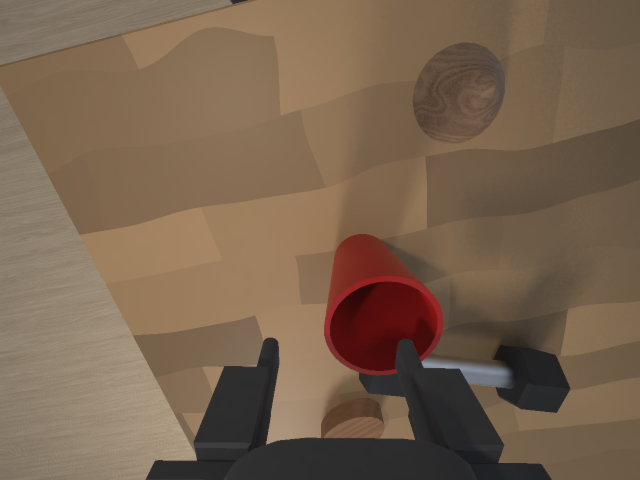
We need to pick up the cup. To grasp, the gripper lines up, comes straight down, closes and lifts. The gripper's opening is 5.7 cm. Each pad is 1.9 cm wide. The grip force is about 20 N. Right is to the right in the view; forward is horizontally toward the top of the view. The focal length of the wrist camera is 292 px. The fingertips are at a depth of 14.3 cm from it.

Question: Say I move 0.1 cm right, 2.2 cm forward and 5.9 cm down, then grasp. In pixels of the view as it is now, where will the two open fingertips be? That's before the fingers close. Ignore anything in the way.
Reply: (290, 260) and (377, 261)

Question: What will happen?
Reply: A finger hits the cup on the way in.
